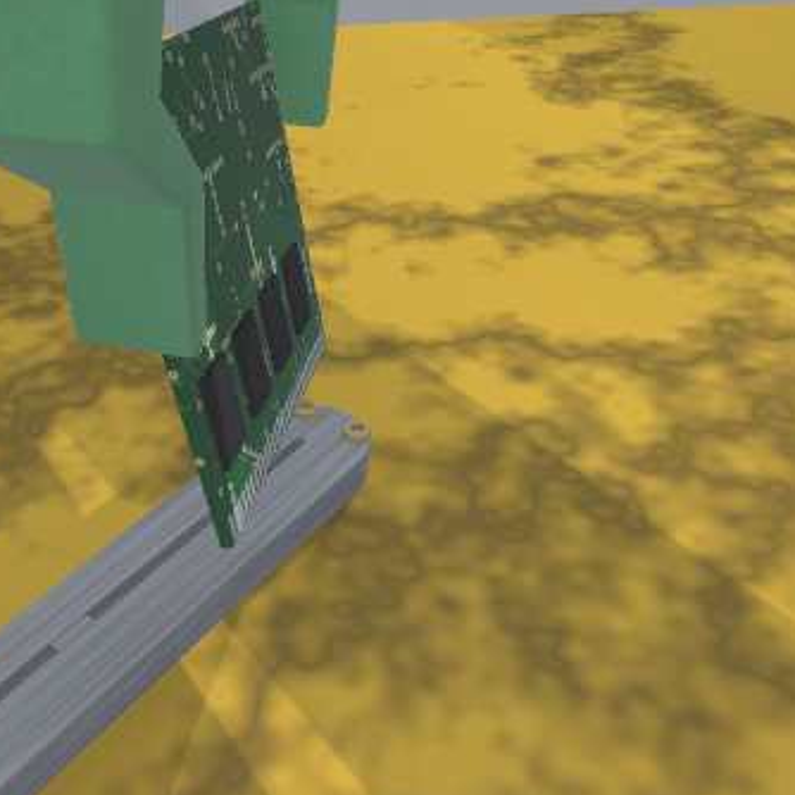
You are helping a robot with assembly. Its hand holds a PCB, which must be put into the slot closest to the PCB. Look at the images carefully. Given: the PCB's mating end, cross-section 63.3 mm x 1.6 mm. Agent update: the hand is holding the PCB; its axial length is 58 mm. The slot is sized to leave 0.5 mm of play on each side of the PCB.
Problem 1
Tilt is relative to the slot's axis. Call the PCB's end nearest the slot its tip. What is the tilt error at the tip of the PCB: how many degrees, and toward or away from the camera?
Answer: 11° toward the camera

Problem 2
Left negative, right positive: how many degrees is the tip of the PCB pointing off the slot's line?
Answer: 11°

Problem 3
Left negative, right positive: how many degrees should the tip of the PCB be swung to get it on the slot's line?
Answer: -11°

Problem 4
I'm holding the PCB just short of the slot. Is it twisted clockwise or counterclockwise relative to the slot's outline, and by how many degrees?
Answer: Counterclockwise, 25 degrees.

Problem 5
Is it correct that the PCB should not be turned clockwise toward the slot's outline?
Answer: No

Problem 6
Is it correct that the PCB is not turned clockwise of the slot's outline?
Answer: Yes

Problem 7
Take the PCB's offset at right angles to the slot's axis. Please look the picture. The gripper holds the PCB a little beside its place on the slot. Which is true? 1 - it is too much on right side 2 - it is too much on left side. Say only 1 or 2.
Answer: 1

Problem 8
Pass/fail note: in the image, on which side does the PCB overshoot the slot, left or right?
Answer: Right

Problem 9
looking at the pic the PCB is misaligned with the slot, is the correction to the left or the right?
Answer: to the left

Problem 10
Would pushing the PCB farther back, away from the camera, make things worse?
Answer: No

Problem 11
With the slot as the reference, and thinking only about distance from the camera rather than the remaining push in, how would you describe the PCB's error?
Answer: Closer to the camera than the target
